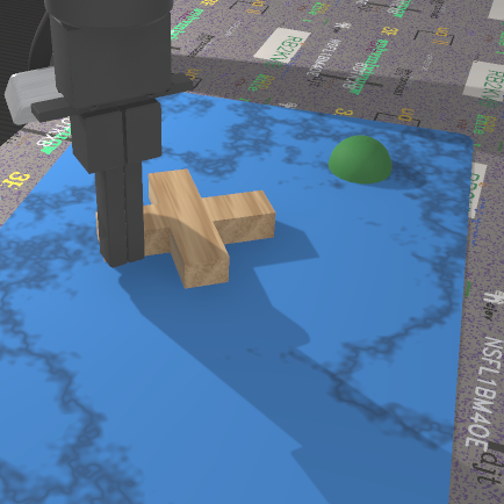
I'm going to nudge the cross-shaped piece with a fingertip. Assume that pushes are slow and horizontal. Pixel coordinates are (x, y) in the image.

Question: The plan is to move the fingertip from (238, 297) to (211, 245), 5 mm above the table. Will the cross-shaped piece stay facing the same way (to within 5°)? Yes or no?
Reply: No
